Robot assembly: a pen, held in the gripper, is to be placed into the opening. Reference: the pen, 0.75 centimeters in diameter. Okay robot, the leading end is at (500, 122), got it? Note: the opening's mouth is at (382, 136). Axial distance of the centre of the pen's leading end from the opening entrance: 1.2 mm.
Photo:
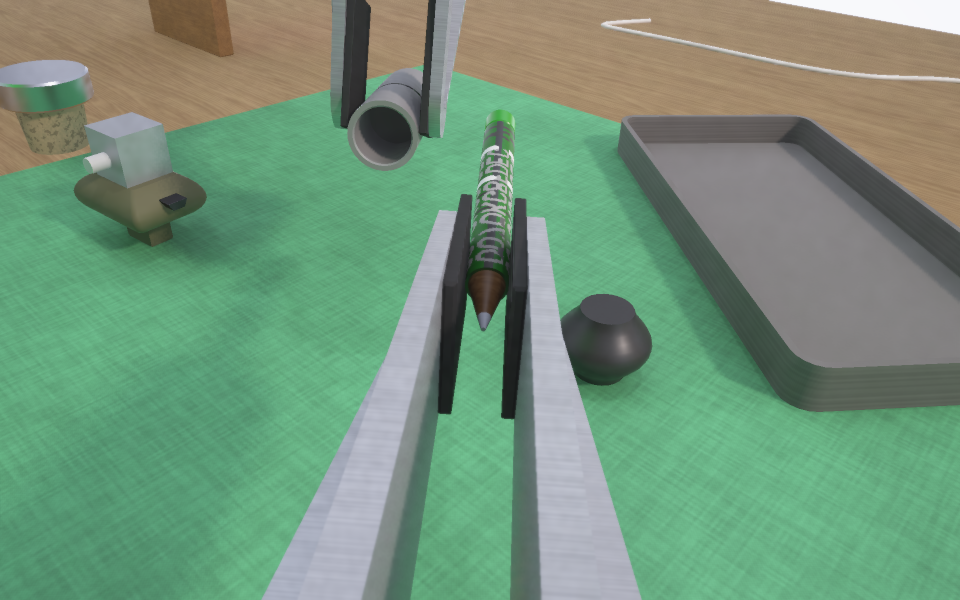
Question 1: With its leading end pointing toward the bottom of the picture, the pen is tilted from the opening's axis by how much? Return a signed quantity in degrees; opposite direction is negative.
-9
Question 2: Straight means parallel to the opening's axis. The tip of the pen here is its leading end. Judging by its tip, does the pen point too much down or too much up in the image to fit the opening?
up
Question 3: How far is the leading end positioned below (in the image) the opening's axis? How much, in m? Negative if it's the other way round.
-0.0041
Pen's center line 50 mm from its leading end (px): (492, 218)
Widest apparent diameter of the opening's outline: 59 px
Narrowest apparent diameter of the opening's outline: 55 px
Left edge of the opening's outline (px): (354, 135)
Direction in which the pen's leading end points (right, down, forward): [0.05, -0.57, 0.82]
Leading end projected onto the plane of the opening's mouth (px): (500, 121)
